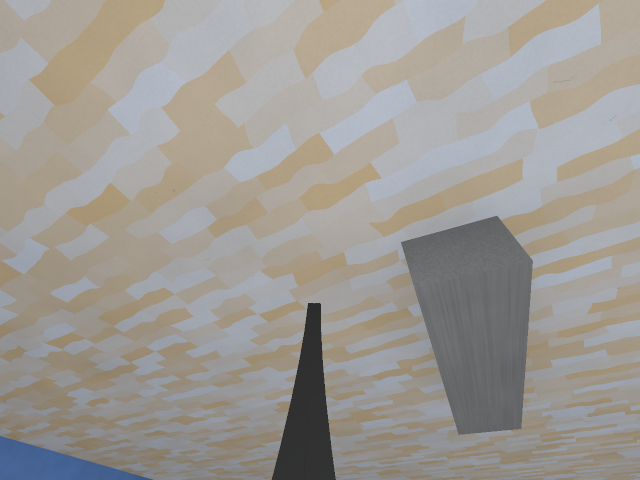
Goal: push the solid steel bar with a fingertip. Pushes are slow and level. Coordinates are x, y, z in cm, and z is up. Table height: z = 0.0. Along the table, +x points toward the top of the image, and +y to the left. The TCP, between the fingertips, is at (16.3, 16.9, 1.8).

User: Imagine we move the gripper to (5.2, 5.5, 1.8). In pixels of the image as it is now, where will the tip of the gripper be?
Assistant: (477, 413)

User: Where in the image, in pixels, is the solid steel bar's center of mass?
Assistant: (472, 353)

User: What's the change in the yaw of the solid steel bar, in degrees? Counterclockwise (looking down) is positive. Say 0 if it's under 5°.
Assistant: 11
